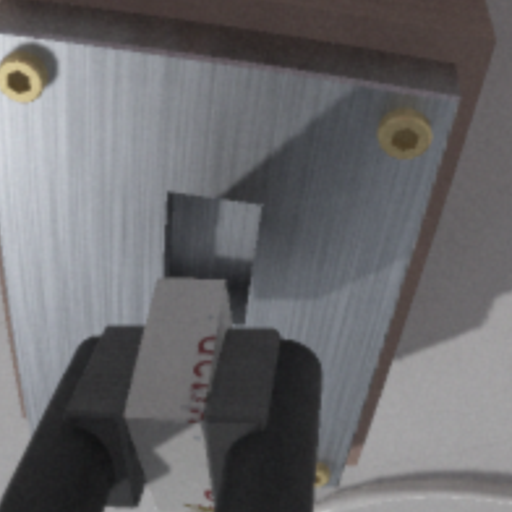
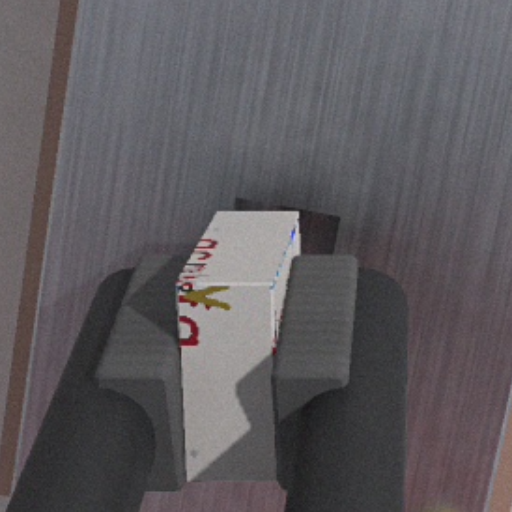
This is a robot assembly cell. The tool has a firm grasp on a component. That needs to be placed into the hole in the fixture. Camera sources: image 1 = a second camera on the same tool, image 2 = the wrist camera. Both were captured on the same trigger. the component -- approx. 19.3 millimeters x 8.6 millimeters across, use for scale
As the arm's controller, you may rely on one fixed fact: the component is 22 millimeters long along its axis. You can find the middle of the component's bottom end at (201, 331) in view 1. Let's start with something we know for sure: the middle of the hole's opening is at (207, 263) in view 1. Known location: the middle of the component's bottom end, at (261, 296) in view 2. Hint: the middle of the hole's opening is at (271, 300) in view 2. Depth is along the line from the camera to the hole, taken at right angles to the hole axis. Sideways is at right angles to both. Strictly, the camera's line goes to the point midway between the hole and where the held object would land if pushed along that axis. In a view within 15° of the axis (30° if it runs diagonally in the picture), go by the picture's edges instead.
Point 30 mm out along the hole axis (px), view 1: (174, 448)
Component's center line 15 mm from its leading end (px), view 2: (239, 353)
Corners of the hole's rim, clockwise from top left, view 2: (235, 197), (340, 216), (306, 400), (204, 381)
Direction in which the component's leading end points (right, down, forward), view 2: [0.00, -0.21, 0.98]
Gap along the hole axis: 0.9 cm
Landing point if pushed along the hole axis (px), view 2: (271, 269)
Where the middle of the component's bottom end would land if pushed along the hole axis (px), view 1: (210, 283)
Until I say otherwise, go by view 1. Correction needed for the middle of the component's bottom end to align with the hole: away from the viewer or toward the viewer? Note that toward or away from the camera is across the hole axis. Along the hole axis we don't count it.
Toward
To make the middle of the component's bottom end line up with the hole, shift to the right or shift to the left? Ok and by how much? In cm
0.1 cm left
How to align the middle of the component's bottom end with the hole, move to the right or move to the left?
Left
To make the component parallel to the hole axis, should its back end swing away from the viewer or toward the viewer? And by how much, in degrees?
1° away
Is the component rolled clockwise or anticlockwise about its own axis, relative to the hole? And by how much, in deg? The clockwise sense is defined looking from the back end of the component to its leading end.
11° anticlockwise
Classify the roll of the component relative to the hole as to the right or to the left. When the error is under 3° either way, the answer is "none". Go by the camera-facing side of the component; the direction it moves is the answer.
Left
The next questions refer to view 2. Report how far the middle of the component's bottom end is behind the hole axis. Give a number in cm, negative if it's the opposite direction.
-0.4
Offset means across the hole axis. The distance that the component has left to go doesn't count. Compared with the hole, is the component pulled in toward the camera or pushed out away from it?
Pulled in
